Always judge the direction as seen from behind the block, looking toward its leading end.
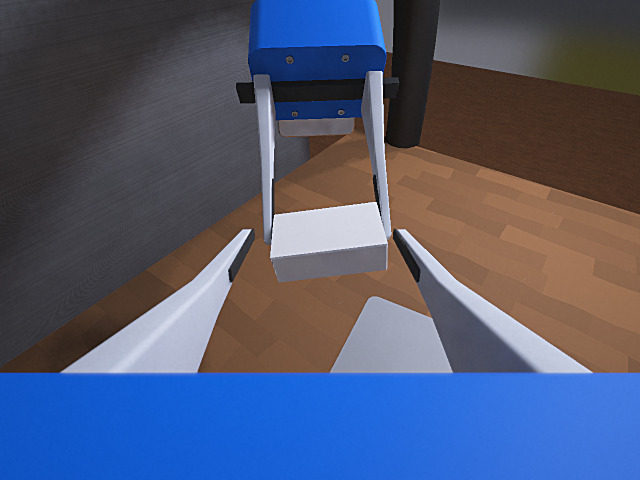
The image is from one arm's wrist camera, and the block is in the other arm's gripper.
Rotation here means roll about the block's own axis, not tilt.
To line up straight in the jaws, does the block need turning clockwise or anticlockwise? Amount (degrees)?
Anticlockwise, 6°
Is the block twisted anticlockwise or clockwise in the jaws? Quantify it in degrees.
Clockwise, 6°
